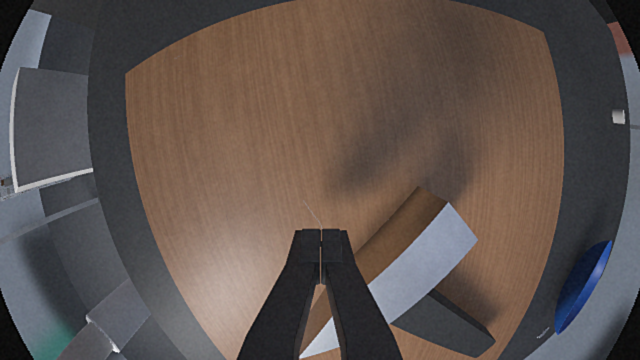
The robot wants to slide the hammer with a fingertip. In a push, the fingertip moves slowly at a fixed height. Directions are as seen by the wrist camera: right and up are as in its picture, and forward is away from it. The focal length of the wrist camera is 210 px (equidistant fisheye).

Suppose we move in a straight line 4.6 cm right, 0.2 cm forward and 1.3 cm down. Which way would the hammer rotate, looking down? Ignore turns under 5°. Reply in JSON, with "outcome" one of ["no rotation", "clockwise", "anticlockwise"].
{"outcome": "clockwise"}

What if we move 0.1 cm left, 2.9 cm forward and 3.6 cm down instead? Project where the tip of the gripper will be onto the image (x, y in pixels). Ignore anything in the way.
(319, 282)

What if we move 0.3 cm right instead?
(327, 241)

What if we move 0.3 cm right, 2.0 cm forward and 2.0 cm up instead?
(326, 192)

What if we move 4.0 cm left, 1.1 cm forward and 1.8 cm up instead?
(240, 198)
